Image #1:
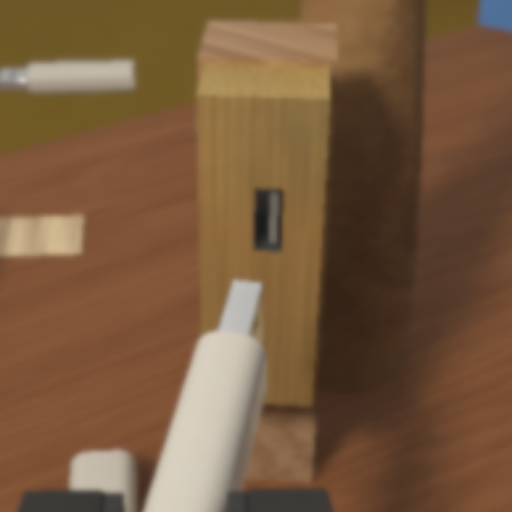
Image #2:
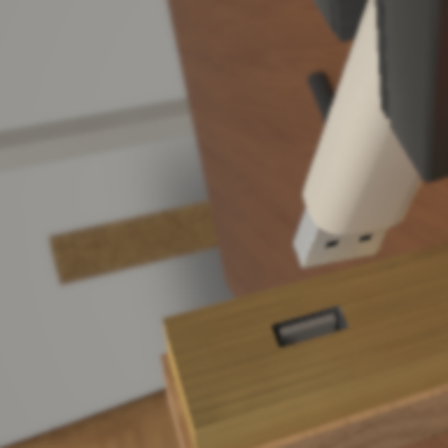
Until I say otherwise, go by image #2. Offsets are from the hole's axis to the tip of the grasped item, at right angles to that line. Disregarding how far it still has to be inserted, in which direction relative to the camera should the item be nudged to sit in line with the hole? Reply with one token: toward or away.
away
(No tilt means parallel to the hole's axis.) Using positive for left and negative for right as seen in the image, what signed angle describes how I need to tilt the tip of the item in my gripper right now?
-10°
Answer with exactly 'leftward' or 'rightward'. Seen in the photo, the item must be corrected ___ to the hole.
leftward
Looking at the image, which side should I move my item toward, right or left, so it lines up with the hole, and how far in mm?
Left, 3.0 mm
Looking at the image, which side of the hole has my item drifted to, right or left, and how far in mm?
Right, 3.0 mm
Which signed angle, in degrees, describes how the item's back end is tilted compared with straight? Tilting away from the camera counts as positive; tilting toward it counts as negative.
-3°
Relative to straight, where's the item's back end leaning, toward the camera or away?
It's leaning toward the camera.
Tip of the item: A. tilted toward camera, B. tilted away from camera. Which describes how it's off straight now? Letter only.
B
